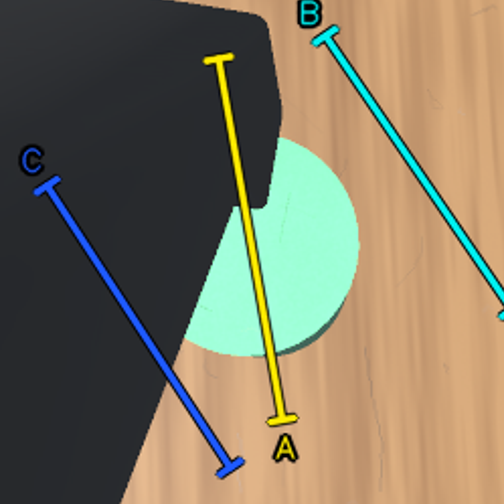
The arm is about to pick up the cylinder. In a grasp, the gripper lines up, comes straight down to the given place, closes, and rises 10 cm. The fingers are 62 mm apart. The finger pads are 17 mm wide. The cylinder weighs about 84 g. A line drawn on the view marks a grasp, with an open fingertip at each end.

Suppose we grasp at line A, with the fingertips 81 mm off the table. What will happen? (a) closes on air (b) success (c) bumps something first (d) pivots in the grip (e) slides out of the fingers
b
